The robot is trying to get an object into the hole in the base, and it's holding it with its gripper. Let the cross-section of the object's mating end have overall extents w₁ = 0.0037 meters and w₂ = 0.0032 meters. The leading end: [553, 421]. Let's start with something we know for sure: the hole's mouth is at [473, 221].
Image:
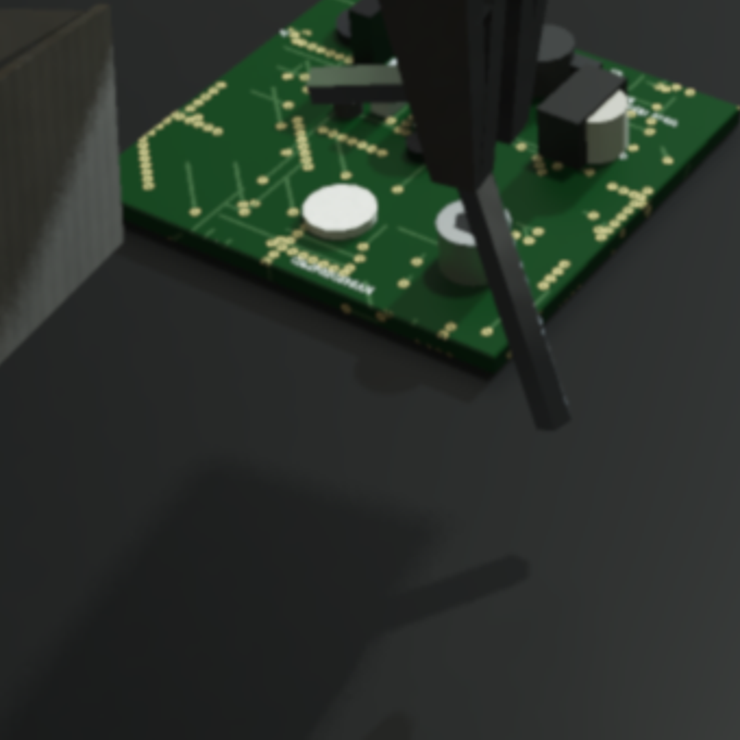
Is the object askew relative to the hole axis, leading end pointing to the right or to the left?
right
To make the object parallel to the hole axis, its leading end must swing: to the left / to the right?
left
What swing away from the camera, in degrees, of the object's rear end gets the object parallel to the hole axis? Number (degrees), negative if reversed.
-9
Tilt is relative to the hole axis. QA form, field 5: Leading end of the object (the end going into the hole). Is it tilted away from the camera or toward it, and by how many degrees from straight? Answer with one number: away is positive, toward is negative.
-9°
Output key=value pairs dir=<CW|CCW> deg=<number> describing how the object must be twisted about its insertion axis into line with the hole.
dir=CW deg=10
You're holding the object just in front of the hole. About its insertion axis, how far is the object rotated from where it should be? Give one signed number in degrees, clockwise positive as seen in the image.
-10°
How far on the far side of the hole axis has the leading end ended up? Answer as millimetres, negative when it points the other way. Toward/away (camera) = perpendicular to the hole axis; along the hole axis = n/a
-36.4
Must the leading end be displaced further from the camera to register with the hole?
yes
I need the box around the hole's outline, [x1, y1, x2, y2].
[454, 208, 492, 234]
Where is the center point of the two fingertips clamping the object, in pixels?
[480, 151]
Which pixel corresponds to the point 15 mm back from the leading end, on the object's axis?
[509, 284]
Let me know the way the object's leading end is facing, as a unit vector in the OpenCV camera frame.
[0.23, 0.86, 0.45]
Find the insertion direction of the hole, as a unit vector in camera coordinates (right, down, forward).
[-0.03, 0.81, 0.58]
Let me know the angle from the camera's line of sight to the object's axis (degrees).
57
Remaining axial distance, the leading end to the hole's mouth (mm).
5.4 mm
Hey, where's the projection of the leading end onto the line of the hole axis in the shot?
[471, 180]
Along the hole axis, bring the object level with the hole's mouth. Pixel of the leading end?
[554, 463]
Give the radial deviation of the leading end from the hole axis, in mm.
37.1
